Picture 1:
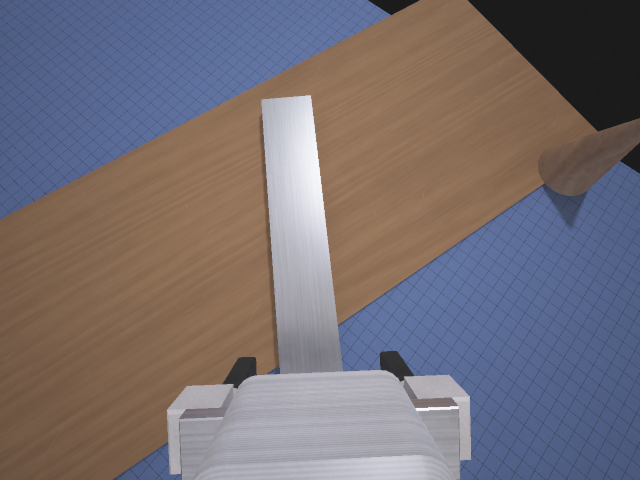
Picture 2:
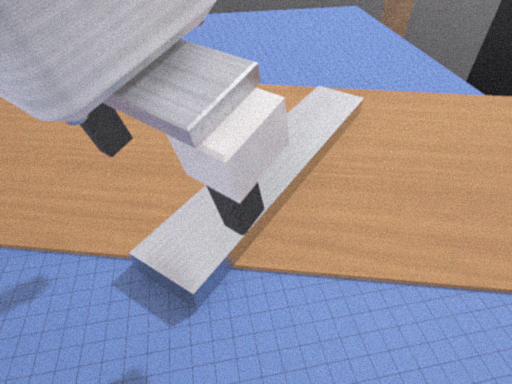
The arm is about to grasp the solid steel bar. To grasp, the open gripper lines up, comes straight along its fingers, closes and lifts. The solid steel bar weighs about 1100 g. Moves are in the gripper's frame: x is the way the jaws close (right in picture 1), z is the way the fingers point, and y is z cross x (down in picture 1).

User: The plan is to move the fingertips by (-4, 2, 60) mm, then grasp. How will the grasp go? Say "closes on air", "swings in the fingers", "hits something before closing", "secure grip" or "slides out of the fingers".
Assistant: swings in the fingers
